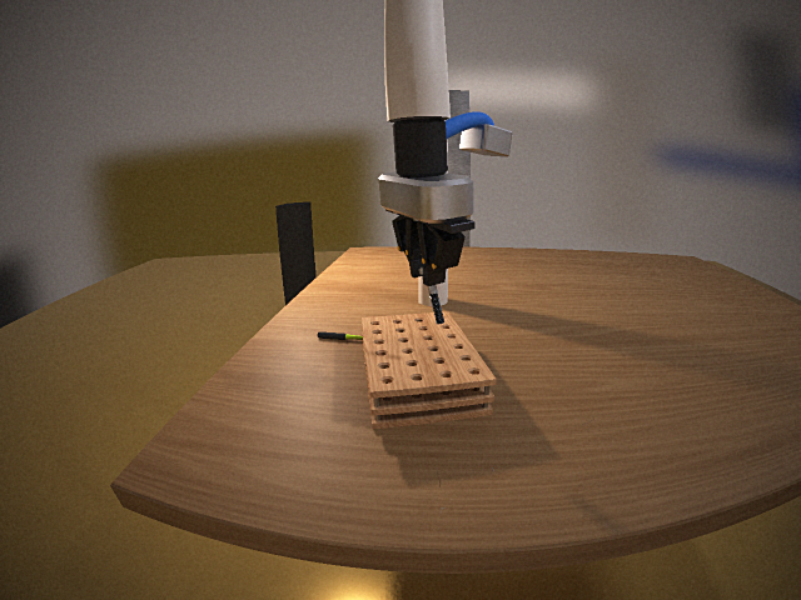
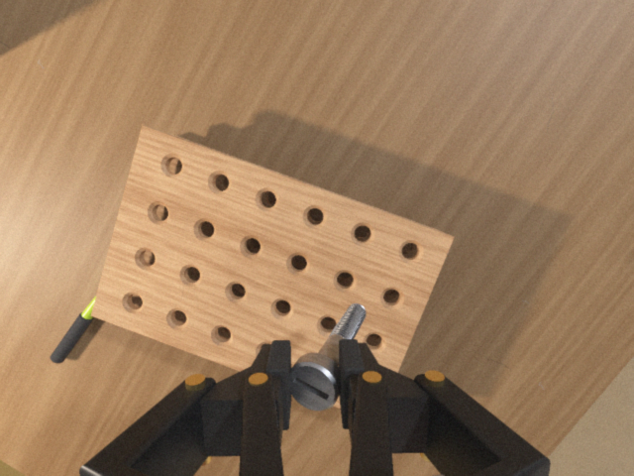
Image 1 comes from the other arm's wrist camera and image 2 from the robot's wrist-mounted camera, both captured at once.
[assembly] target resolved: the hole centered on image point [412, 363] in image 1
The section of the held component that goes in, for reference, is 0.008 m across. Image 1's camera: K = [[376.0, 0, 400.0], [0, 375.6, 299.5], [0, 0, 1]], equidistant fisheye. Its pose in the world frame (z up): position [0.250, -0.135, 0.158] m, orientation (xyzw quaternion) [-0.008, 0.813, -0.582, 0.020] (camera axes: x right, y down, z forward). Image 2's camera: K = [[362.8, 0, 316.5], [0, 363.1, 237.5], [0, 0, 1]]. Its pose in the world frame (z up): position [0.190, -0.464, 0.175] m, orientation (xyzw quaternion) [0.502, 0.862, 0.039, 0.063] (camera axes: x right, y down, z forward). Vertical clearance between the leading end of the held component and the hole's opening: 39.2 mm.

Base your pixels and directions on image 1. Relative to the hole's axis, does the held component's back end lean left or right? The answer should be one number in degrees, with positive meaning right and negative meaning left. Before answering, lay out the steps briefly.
Tip at [440, 323]
30 mm back along its center line: [432, 289]
If it were straight, that would be at [441, 290]
The difference has a component of 8.2 px left
At about 1.18 px/mm, that's 8.2 / 1.18 = 6.9 mm
Its back end leans asin(6.9 / 30) = 13° that way, so its tip points right
Final answer: -13

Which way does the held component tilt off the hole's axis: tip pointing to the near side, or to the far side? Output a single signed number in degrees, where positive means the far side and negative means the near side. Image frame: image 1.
-11
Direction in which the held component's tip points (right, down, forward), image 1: [0.24, 0.96, 0.11]
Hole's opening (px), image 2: [328, 326]
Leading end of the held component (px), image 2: [357, 312]
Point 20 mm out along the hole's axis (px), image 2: [326, 342]
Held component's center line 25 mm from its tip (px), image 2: [338, 342]
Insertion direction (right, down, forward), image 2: [0.07, -0.13, 0.99]
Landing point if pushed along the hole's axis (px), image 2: [354, 286]
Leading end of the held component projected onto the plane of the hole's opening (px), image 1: [439, 363]
